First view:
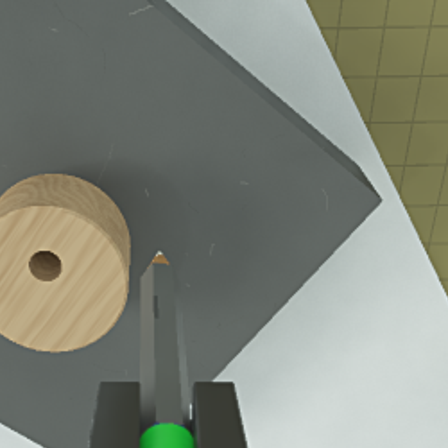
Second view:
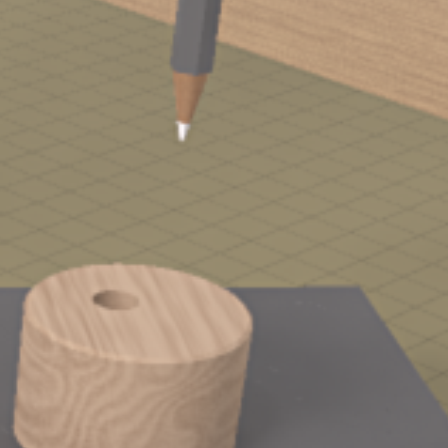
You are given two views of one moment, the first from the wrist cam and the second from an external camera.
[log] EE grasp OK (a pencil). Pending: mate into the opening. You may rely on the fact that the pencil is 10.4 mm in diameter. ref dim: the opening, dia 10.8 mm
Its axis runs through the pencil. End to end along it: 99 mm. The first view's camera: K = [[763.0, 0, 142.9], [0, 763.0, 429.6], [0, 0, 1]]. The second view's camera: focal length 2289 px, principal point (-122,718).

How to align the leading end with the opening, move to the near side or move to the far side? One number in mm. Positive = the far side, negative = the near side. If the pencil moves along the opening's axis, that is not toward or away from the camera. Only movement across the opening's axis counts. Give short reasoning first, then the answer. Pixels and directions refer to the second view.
The second view: leading end at (182,138), opening at (116,300)
The first view: leading end at (159,253), opening at (45,266)
Let g be the gap along the axis, d the offset away from the second view's camera, and s the offset to the right in the second view
s ≈ 10.7 mm
In the second view it looks 39.2 mm out along the axis: 0.91 g + 0.41 d = 39.2
In the first view it looks -12.7 mm out along the axis: 0.43 g - 0.76 d + 0.49 s = -12.7
Solving: g = 25.9 mm, d = 38.2 mm
=> -38.2
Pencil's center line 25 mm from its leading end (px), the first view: (160,292)
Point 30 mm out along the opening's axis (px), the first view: (33,309)
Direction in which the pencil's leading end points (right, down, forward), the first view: [0.00, -0.59, 0.81]
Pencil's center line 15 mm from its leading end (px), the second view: (190,76)
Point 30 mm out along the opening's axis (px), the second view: (130,176)
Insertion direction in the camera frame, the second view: [-0.05, 0.82, 0.57]
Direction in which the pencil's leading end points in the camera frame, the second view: [-0.05, 0.82, 0.57]
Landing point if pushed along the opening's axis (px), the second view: (168,240)
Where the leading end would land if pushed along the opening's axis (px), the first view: (158,219)
